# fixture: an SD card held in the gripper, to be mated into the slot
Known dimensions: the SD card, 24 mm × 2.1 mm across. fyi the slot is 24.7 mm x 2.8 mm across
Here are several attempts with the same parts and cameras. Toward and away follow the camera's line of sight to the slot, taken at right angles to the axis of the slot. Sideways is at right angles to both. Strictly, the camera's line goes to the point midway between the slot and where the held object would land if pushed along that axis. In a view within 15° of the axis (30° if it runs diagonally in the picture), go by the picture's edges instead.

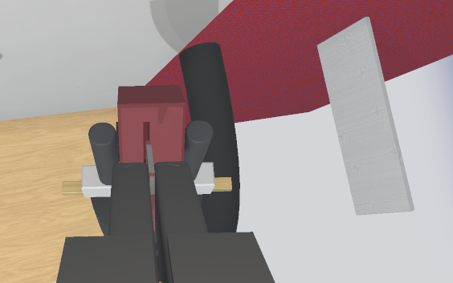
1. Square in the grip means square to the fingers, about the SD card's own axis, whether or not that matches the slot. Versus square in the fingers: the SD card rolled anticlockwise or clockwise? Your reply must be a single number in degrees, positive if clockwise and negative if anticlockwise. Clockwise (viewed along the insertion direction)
0
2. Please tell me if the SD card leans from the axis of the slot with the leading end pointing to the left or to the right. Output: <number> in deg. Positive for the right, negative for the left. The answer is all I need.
0
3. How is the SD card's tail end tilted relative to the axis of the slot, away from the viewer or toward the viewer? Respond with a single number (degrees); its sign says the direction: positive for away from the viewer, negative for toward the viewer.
0
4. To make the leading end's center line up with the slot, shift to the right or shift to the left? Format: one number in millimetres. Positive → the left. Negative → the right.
0
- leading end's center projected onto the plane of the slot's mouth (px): (146, 146)

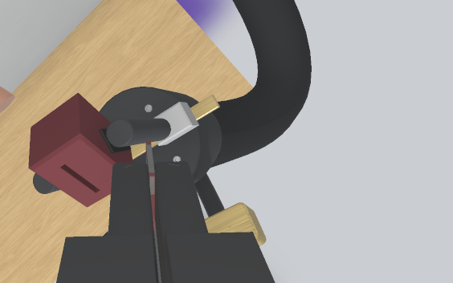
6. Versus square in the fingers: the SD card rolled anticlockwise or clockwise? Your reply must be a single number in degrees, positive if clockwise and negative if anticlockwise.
0
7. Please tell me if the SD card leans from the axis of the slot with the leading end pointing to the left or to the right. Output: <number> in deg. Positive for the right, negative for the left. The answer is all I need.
5
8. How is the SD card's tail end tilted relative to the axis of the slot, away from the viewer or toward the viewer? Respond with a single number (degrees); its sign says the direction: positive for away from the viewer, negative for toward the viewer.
-20
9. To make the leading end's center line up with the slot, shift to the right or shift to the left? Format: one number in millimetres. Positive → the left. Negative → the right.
31
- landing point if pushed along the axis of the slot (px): (145, 150)

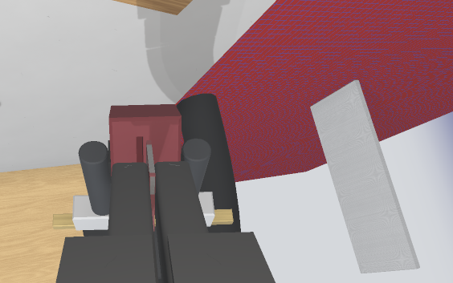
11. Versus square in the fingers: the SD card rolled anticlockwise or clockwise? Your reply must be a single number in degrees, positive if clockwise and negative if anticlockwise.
1
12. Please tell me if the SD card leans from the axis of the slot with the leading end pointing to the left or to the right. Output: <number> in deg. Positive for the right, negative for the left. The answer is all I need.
1
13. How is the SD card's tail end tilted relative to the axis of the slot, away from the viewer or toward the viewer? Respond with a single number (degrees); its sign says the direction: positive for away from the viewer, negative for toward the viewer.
8
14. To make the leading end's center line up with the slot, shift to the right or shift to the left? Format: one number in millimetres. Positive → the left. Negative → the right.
3
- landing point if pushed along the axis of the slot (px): (147, 162)

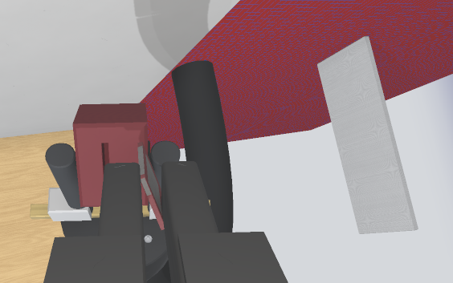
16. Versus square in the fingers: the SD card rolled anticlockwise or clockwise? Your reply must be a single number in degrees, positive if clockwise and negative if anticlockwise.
-19
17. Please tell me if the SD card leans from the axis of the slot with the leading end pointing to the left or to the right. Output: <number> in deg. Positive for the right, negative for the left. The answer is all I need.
-1
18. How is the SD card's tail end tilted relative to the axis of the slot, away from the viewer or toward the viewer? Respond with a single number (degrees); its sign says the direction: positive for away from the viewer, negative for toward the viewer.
2
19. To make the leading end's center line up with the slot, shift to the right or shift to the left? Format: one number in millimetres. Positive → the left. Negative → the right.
19
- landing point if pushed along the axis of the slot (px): (149, 165)

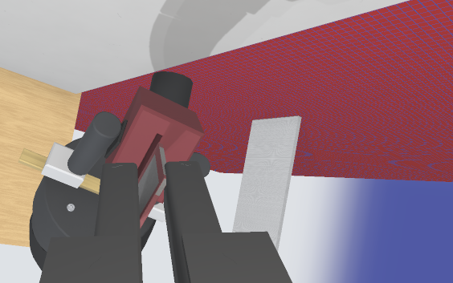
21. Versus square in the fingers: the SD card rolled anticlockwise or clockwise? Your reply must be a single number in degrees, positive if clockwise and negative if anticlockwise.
27
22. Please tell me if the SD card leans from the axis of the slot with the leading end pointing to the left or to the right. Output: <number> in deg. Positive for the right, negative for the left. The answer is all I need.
0
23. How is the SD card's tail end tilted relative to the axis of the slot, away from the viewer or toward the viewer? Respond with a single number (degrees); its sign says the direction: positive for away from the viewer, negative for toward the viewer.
0
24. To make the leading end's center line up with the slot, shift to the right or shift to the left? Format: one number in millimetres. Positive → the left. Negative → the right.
0
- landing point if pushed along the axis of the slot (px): (147, 157)

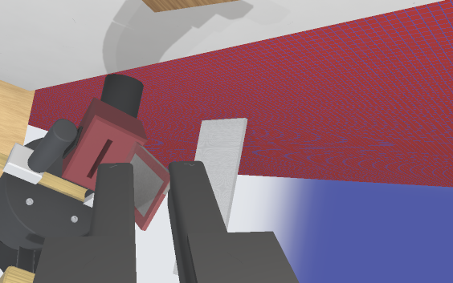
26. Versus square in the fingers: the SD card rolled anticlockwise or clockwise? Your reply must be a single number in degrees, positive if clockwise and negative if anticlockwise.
31
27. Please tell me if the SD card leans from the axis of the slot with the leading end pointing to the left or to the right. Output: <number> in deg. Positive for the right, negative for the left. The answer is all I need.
-18
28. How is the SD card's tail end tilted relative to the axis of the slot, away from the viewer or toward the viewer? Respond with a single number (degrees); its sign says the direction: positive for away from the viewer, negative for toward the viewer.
4
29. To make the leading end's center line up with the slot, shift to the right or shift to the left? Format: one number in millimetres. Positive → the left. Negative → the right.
11
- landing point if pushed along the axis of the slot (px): (116, 128)

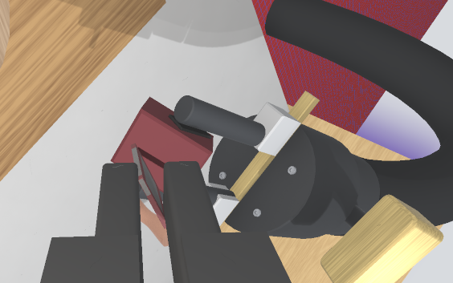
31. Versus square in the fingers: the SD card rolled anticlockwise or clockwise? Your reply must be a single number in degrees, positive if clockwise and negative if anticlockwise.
-24
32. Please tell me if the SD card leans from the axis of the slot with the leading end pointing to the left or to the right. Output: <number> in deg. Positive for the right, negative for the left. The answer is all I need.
-16
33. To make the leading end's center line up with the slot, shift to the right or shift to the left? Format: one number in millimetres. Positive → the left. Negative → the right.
-5
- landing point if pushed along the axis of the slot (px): (152, 149)

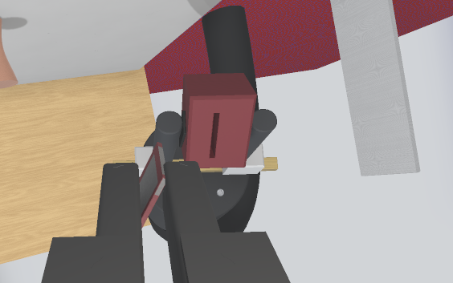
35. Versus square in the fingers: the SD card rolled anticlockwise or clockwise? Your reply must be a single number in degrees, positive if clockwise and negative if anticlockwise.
24
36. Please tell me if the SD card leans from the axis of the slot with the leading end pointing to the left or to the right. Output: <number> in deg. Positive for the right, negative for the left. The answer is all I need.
-2
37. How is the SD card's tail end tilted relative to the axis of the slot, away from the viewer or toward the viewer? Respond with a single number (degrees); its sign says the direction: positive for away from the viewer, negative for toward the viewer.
-5
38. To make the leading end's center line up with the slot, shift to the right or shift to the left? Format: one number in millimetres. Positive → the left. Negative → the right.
-32
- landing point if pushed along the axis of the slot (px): (145, 134)
